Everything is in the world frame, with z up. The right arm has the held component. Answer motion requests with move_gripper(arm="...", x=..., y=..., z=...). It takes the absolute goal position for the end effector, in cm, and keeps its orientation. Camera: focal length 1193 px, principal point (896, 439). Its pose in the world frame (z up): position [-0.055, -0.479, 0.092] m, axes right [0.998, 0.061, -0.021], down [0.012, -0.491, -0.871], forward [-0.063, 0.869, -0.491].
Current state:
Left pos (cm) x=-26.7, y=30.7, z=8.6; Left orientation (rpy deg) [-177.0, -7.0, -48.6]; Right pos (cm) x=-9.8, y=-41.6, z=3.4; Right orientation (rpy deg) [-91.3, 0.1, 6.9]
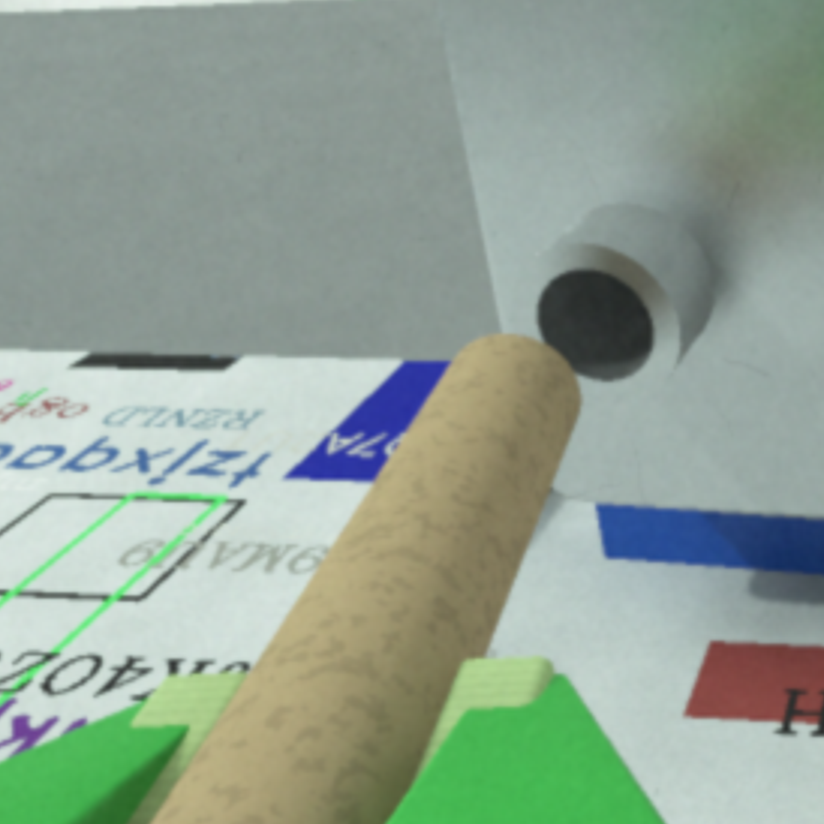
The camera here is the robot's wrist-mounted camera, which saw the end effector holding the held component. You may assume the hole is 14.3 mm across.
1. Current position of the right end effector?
x=-9.8, y=-41.6, z=3.4

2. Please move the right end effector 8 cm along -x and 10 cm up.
move_gripper(arm="right", x=-17.8, y=-41.6, z=13.4)

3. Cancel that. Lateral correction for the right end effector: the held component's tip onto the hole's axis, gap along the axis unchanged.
move_gripper(arm="right", x=-9.5, y=-41.6, z=3.5)
